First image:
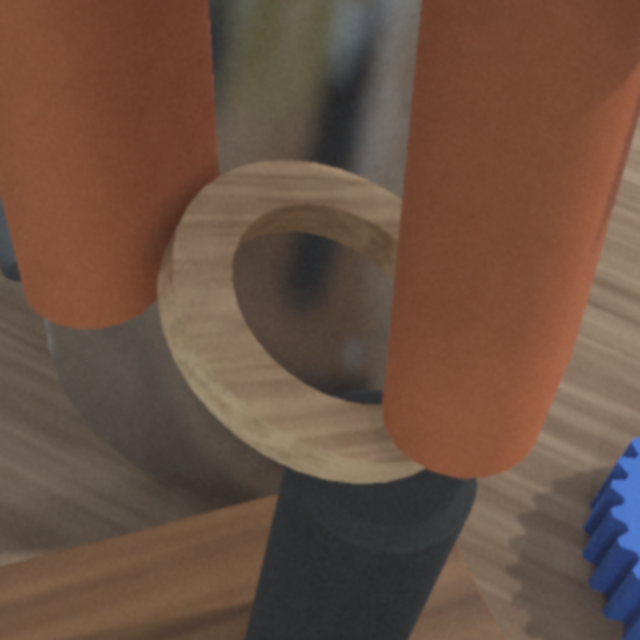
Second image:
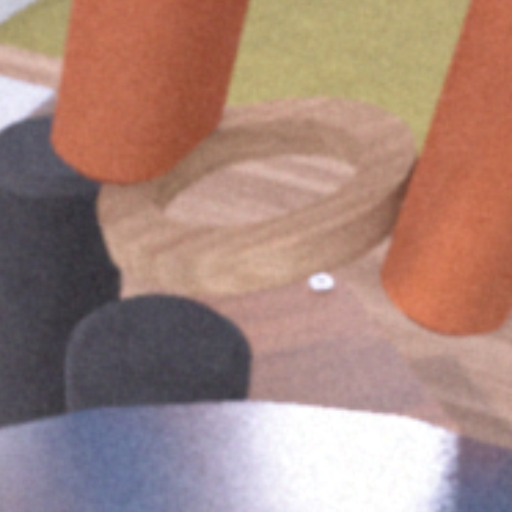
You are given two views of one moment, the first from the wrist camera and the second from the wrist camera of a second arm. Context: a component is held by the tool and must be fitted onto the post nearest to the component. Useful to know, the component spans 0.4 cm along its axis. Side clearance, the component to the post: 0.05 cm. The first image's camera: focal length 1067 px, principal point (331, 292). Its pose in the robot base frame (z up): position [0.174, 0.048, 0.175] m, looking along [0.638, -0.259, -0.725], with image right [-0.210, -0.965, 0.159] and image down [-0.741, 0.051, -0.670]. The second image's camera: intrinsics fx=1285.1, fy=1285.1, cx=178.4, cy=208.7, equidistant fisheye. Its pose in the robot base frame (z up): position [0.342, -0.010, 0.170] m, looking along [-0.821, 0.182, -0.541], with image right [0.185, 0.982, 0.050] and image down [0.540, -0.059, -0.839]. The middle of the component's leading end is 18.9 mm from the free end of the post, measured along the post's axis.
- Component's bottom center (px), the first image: (324, 324)
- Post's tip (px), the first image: (387, 456)
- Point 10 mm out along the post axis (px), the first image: (406, 400)
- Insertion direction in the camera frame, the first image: [-0.16, 0.67, 0.73]
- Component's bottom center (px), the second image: (263, 206)
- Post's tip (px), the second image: (160, 338)
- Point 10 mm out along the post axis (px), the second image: (164, 265)
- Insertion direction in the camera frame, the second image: [-0.05, 0.84, 0.54]
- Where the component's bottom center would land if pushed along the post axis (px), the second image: (248, 349)
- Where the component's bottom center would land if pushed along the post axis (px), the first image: (297, 439)
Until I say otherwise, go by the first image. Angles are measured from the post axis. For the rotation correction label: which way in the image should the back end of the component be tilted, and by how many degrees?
Left, 17°
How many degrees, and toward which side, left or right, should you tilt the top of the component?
17 degrees, left
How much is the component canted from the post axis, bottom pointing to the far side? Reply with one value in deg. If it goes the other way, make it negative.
0
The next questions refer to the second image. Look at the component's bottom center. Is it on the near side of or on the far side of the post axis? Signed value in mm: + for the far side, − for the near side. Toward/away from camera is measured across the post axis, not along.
-0.8
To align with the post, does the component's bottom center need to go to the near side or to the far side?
Far side
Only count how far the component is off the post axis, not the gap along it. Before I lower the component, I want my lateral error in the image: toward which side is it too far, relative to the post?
The right.
